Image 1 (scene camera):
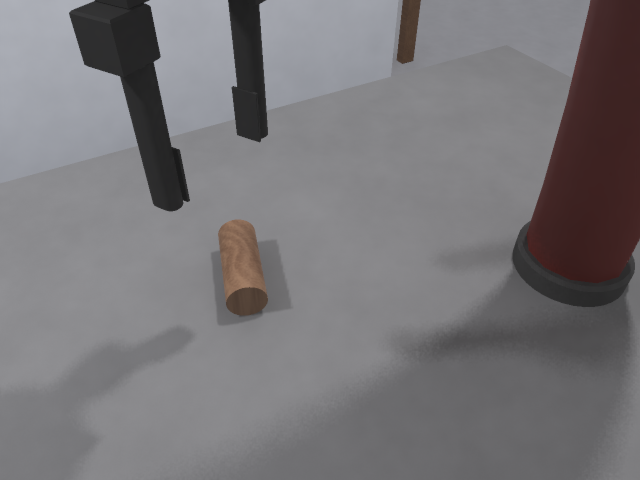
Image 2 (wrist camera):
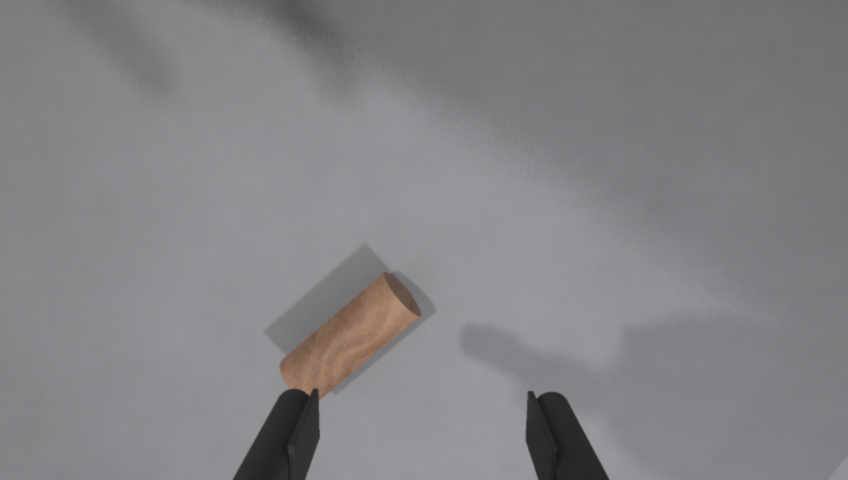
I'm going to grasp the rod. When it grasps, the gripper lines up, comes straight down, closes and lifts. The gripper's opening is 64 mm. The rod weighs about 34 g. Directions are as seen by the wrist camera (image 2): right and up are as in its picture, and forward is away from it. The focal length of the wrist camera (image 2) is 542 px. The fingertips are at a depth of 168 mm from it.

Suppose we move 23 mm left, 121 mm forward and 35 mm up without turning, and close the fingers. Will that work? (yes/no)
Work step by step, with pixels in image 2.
Open fingertips: [319, 275] and [439, 276]
Their height above the table: 18 mm
Way in: clear.
The fingers overlap it by 13 mm from their tips.
They meet a corner or a slope.
That's too steep for friction to hold.
Answer: no
